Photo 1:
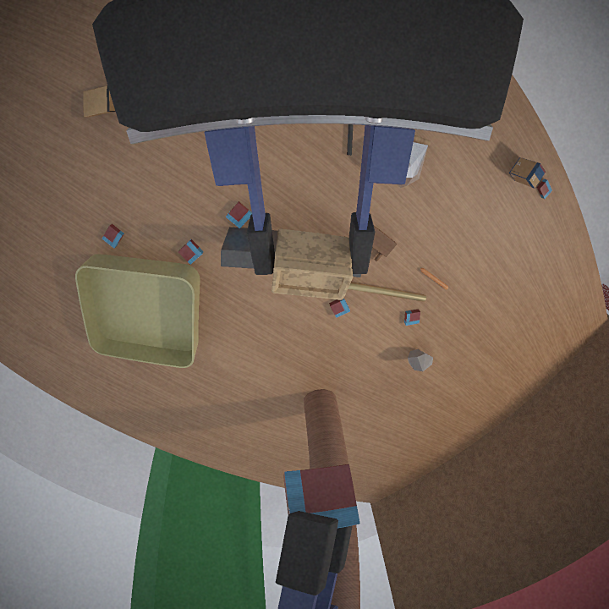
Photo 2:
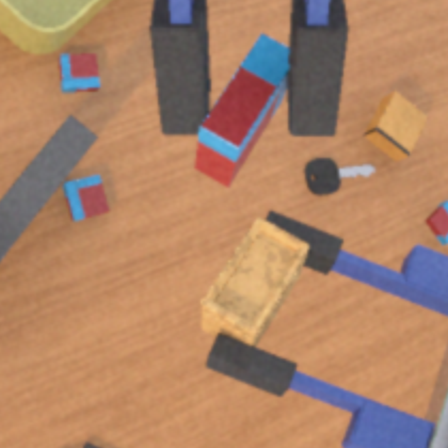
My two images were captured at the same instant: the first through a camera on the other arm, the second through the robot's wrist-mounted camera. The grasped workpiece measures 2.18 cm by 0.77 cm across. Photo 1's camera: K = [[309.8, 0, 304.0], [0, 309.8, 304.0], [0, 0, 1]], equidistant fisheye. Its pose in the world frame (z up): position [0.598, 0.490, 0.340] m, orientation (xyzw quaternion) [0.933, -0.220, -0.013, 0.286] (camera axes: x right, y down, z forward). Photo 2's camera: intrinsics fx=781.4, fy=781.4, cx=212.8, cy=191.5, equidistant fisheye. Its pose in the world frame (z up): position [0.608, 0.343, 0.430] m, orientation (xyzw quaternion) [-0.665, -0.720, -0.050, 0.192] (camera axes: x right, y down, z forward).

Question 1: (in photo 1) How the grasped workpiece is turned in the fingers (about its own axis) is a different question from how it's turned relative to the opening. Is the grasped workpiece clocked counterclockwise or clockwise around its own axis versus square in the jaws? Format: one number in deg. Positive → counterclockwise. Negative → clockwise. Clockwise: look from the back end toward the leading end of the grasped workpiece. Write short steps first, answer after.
Across its leading end, its midline runs from (283, 473) to (346, 465)
Square in the fingers, that would run from (286, 475) to (346, 463)
So it's rolled about 29° clockwise
=> -29
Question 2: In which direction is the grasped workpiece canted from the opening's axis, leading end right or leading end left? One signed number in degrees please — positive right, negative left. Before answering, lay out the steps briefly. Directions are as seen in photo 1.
Leading end at (315, 470)
10 mm back along its center line: (319, 497)
If it were straight, that would be at (315, 498)
The difference has a component of 4.5 px right
At about 3.02 px/mm, that's 4.5 / 3.02 = 1.5 mm
Its back end leans asin(1.5 / 10) = 9° that way, so its leading end points left
=> -9
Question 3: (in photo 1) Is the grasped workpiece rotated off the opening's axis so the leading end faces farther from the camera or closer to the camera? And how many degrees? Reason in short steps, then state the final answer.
If it were straight, the grasped workpiece would be seen about 88° from end-on
It's seen about 81° from end-on
Its back end leans 88 - 81 = 7° closer to the camera, so its leading end points farther from the camera
=> 7° farther
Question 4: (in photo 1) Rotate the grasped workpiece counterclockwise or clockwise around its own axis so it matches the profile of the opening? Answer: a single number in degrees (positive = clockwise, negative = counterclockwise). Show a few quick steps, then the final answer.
Across its leading end, its midline runs from (283, 473) to (346, 465)
Matched to the opening, that would run from (283, 473) to (346, 466)
So it's rolled about 2° counterclockwise
=> 2
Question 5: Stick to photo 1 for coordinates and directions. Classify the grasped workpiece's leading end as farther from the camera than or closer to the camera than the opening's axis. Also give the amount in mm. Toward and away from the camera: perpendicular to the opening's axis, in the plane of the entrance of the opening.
7.9 mm farther
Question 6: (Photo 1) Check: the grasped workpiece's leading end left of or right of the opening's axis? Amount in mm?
2.3 mm right
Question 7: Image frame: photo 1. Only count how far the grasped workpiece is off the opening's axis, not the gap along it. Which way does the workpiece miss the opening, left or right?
right
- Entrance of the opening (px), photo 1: (310, 285)
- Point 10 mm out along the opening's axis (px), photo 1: (310, 305)
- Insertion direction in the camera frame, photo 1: [0.02, -0.84, 0.55]
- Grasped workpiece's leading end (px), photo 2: (239, 134)
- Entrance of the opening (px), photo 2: (256, 273)
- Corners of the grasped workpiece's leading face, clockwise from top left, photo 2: (249, 83), (282, 101), (228, 188), (194, 168)
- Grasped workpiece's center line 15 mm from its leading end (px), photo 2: (247, 103)
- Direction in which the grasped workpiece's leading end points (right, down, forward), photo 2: [-0.07, 0.30, 0.95]
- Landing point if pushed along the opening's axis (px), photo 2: (227, 270)
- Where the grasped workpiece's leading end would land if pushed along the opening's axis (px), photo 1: (316, 296)
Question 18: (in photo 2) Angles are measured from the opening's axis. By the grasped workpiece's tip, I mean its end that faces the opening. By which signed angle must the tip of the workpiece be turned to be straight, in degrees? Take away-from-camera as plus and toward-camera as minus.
-10°
